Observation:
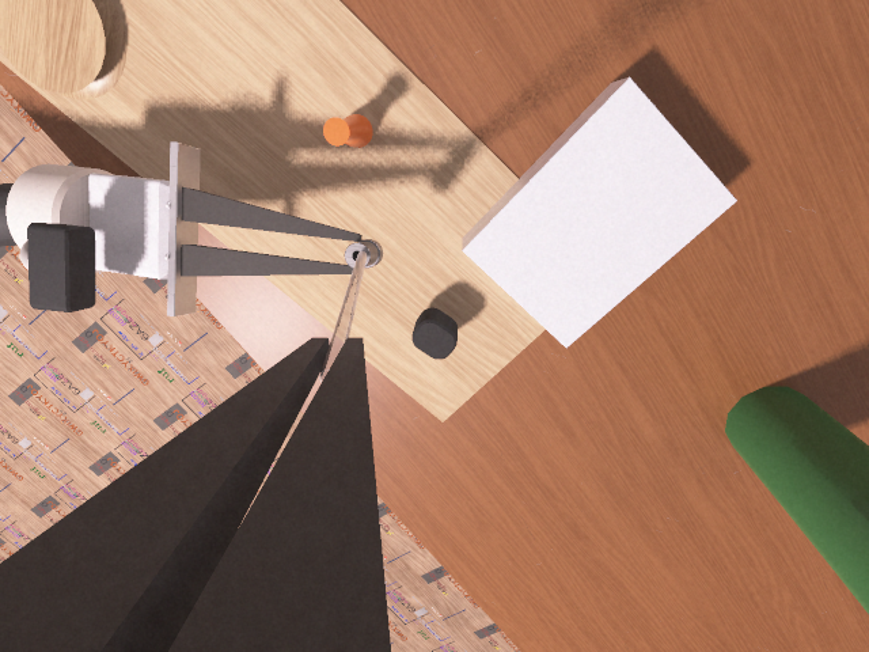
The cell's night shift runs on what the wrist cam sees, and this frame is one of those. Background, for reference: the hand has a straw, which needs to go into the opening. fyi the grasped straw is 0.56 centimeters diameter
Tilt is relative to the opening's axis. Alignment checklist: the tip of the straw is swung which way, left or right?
left
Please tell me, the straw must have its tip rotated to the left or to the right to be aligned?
To the right.
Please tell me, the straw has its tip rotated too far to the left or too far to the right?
Too far to the left.
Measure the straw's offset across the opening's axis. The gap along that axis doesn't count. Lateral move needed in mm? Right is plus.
-3.5 mm
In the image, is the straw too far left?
No
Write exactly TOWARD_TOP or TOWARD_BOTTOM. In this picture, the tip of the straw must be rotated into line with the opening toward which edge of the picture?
TOWARD_BOTTOM
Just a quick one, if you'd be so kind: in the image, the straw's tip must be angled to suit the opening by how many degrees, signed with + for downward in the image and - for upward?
+9.4°
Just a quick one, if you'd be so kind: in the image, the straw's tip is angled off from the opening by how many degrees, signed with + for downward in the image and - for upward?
-9.4°
